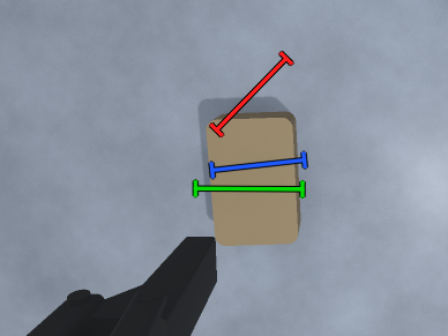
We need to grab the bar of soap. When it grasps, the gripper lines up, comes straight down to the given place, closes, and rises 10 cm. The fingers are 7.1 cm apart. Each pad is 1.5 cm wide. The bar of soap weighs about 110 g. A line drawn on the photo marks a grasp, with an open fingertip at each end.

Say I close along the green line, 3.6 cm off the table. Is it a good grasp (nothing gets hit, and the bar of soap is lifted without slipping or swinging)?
No.
